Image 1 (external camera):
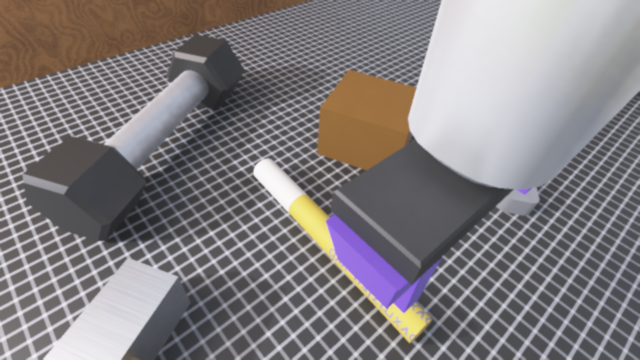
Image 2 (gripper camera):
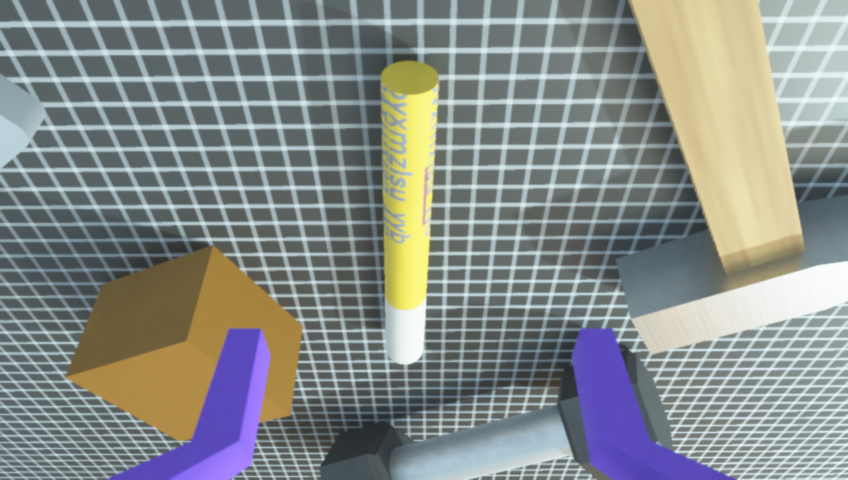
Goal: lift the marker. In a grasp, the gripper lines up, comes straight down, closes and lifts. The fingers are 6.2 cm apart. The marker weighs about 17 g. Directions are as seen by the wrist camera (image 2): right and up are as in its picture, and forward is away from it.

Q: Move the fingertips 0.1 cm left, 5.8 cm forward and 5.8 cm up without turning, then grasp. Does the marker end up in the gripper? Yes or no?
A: Yes
